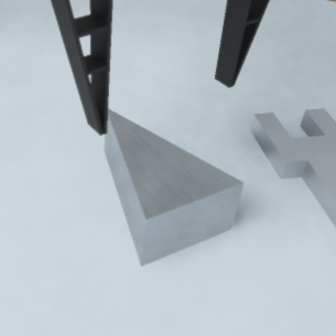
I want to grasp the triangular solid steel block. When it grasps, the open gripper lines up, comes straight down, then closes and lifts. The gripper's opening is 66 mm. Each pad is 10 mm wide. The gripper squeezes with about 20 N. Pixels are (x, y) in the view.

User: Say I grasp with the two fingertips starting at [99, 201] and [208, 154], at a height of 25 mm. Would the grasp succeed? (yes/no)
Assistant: yes
